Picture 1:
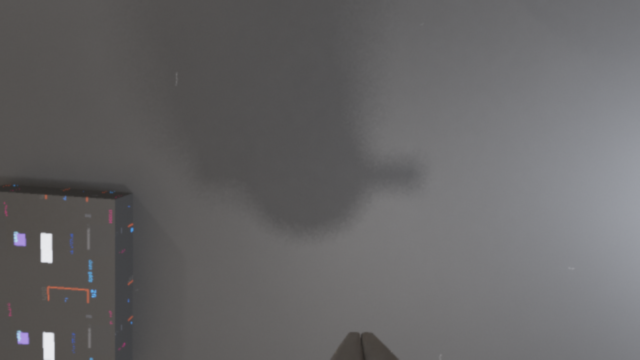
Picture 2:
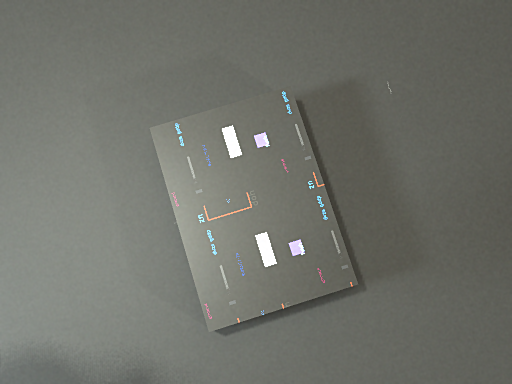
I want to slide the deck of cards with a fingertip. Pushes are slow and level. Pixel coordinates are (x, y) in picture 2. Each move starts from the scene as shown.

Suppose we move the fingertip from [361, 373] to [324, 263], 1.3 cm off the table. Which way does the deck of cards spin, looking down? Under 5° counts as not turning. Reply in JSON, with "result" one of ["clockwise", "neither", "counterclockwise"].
{"result": "counterclockwise"}

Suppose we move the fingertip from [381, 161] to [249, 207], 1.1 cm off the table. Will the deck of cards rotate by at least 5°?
No

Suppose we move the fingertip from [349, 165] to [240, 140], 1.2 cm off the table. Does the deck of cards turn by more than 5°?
Yes
